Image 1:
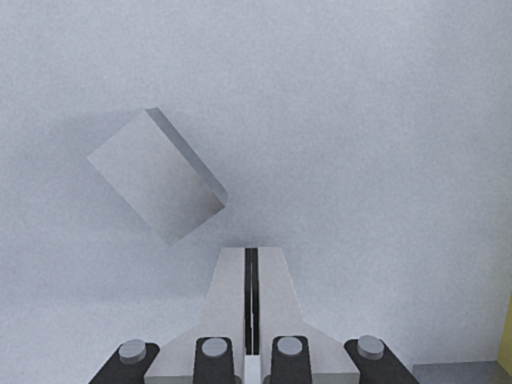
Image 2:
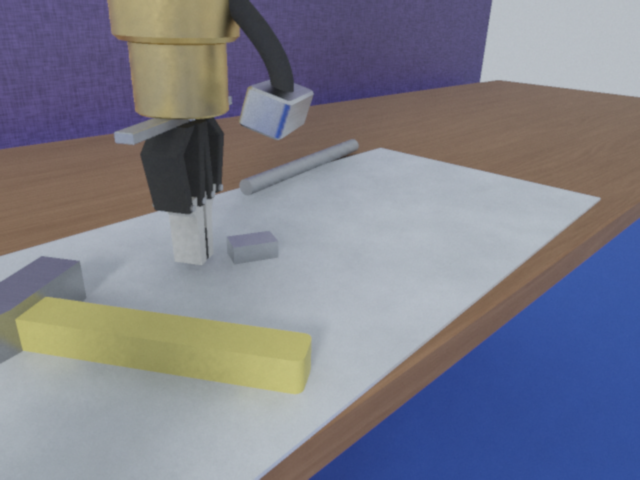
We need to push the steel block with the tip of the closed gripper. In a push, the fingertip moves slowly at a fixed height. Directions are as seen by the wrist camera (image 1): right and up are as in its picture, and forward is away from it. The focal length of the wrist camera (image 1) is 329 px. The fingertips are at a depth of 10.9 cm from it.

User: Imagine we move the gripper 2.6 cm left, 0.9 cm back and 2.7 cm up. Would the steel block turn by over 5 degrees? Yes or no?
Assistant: Yes

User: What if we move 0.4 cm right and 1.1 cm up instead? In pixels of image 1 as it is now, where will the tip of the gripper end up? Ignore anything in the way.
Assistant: [264, 242]

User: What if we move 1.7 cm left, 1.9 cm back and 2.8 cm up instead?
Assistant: [189, 191]

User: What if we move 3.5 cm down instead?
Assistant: [251, 382]
